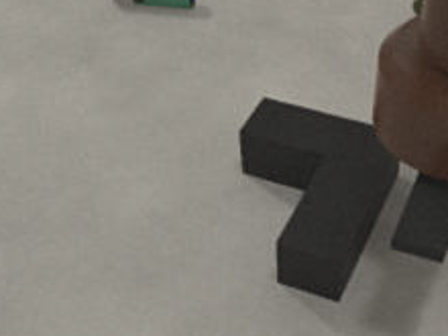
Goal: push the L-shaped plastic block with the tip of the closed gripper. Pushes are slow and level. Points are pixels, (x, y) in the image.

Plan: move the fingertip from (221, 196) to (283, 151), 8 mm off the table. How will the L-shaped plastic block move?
It slides, and turns clockwise by about 25° (seen from above).
